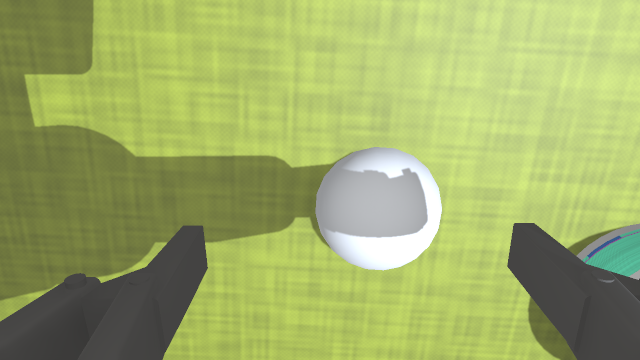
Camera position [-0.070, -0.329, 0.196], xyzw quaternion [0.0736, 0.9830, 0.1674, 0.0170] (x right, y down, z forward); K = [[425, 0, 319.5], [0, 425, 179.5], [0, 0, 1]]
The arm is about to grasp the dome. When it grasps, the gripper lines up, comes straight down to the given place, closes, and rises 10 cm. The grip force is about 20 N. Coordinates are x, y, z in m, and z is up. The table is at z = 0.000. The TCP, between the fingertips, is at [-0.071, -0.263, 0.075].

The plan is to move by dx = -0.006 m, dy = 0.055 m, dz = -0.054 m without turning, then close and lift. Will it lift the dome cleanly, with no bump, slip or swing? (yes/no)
no

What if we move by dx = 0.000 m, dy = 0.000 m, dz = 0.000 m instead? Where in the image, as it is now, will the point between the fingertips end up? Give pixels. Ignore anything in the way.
[357, 246]

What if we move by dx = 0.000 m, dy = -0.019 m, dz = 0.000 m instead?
[349, 192]

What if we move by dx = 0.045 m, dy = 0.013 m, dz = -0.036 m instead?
[245, 246]

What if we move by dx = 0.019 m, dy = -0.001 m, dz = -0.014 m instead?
[299, 232]

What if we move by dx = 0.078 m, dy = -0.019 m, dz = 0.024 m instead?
[60, 267]

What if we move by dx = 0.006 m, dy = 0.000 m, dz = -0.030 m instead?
[336, 211]

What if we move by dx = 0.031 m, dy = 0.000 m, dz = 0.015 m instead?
[254, 285]

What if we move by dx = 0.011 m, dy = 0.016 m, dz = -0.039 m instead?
[329, 238]
